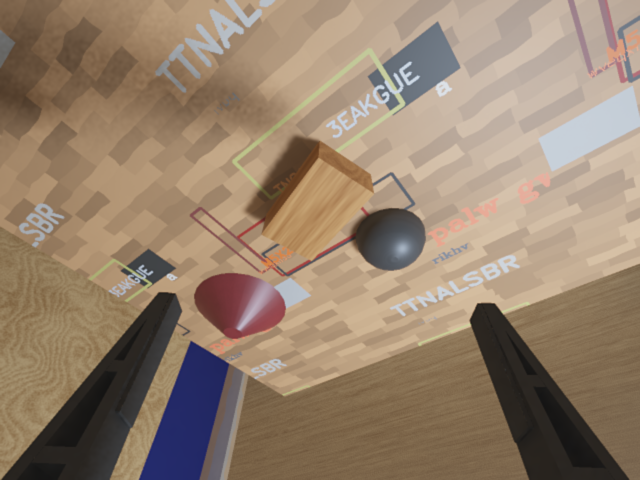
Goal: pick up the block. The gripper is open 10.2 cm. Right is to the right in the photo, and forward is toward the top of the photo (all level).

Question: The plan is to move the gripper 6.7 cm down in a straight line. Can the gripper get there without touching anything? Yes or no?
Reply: Yes
